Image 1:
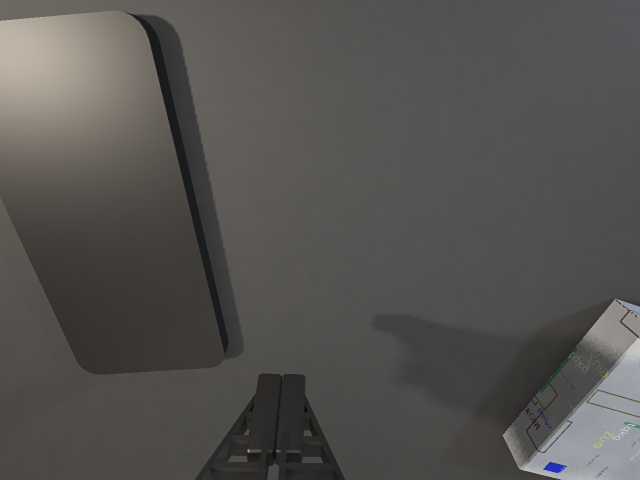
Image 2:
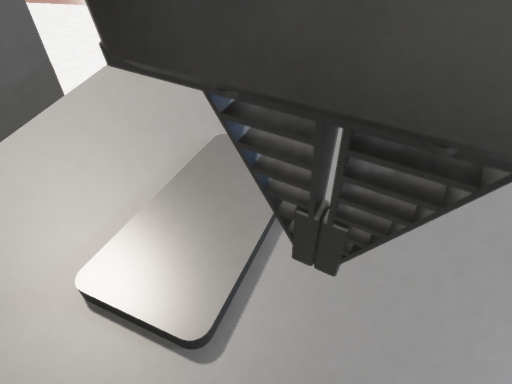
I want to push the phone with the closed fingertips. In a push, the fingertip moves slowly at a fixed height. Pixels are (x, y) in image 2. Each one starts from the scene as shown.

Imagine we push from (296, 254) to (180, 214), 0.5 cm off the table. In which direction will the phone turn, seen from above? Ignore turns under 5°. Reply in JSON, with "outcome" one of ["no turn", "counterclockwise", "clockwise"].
{"outcome": "clockwise"}

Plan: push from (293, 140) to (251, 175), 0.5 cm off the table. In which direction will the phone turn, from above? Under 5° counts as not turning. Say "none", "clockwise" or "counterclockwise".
none

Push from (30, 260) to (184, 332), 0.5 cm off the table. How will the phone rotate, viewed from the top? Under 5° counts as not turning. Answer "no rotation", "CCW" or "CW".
CCW
